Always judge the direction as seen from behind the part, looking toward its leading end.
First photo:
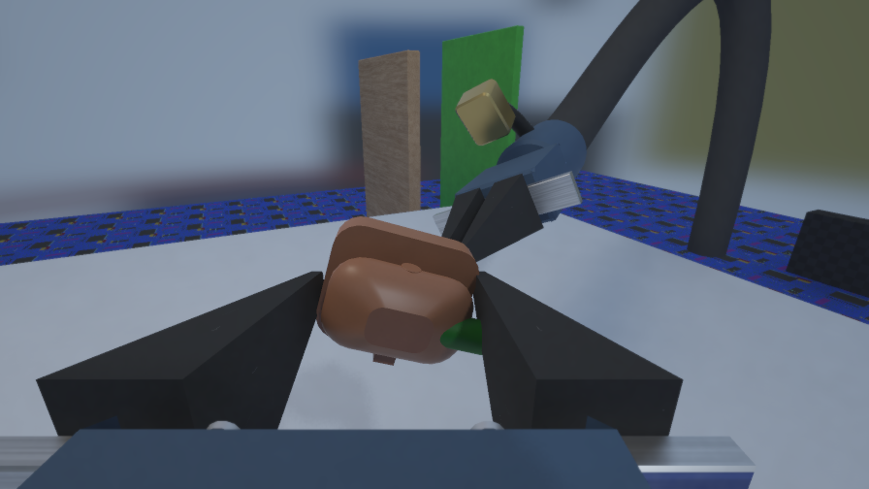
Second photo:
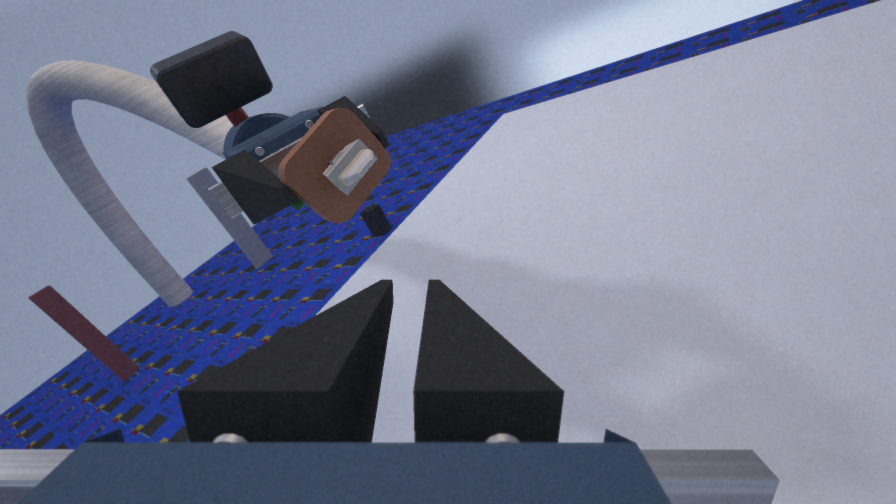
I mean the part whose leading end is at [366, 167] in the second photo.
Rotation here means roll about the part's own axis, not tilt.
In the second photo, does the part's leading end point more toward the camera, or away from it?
toward

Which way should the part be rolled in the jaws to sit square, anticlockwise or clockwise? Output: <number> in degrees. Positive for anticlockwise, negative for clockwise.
17.0
